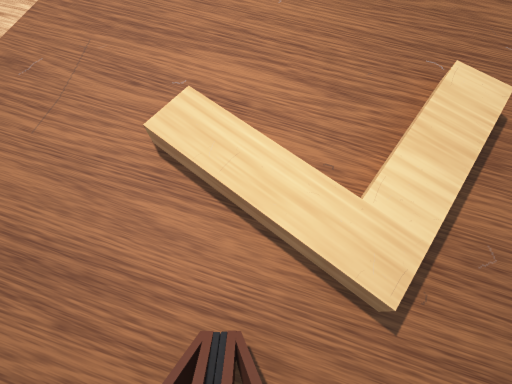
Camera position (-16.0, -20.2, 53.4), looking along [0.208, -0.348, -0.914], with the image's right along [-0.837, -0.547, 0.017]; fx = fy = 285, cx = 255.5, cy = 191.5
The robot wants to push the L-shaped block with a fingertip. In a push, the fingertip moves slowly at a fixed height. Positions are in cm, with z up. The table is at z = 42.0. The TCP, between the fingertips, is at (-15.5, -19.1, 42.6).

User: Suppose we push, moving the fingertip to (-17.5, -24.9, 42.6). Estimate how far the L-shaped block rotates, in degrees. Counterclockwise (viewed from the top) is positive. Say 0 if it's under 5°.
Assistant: 11

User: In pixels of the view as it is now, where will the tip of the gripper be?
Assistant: (347, 231)
